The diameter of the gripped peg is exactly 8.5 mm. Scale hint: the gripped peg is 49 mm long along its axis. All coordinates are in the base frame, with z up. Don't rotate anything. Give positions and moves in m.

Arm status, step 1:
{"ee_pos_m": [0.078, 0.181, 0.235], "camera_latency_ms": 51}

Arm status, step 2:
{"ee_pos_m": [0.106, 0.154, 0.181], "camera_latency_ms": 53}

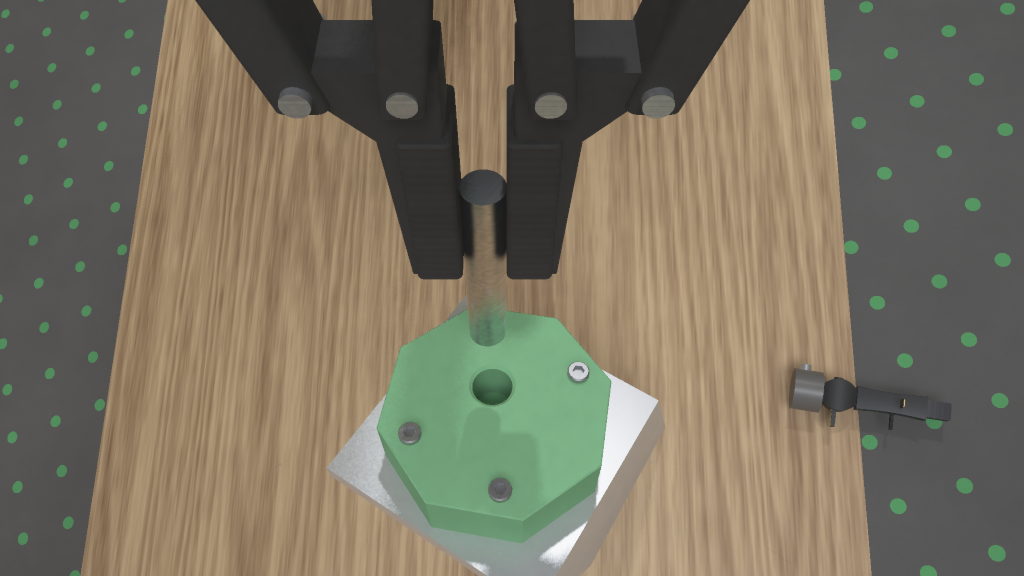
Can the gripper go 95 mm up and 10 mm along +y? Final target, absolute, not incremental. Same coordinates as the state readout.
[0.106, 0.164, 0.276]
